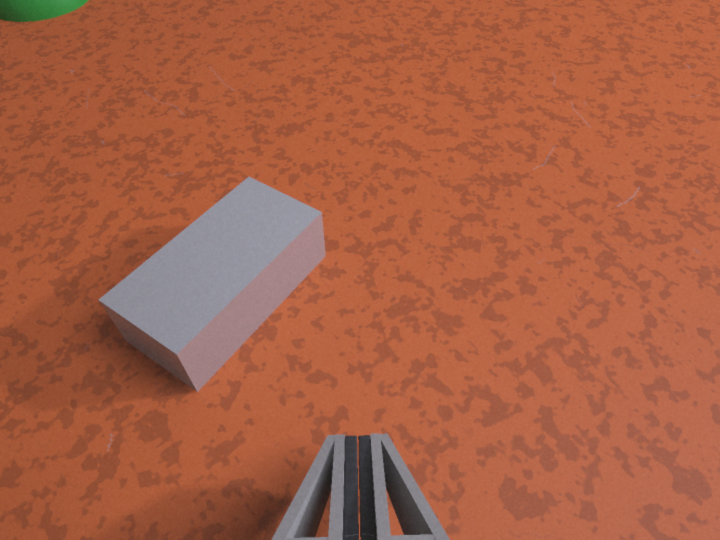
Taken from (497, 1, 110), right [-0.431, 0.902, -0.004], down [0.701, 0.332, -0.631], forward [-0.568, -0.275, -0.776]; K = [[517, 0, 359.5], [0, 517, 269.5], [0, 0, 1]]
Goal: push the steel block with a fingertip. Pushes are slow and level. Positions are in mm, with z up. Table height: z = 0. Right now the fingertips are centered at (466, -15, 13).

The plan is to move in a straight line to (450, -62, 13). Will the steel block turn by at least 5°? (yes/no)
yes
